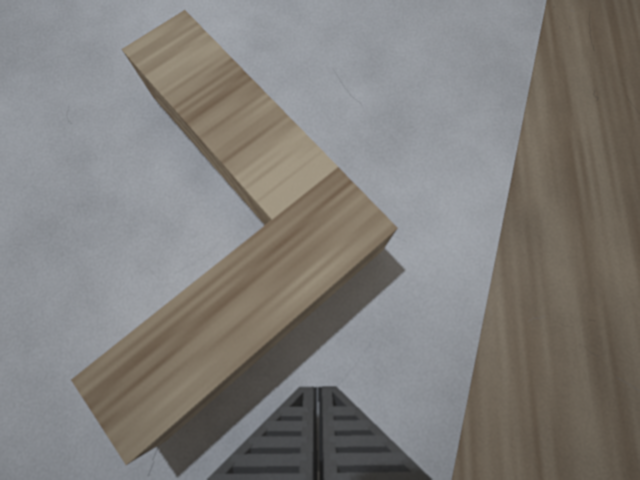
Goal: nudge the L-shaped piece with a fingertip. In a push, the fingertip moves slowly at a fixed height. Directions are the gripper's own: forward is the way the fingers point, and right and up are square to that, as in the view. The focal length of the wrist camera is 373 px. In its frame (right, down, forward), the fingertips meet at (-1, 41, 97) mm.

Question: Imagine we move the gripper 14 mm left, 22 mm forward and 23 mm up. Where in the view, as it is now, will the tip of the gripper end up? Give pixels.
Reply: (266, 276)

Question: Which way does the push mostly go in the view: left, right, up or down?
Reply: up

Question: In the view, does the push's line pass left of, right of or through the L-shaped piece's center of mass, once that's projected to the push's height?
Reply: Through it

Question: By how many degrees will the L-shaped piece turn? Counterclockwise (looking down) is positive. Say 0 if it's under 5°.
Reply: 0

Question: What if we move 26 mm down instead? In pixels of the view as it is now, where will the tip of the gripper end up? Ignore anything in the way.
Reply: (318, 460)

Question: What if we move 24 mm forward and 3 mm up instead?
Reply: (317, 329)
